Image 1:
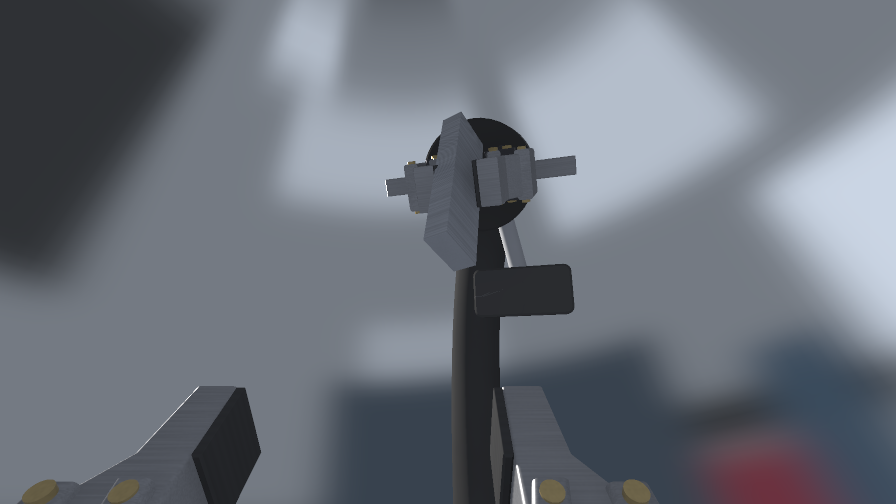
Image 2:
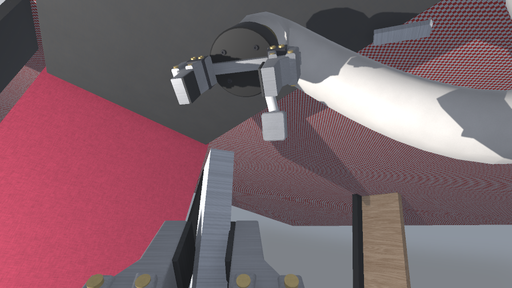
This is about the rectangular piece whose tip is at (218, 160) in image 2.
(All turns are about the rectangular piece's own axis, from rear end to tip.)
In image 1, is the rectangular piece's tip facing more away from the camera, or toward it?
Toward
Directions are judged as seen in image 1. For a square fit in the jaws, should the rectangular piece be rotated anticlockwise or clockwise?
Clockwise
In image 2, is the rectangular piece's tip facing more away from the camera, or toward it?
Away
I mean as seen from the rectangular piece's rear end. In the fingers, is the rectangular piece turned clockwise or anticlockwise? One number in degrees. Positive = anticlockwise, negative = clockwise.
-18
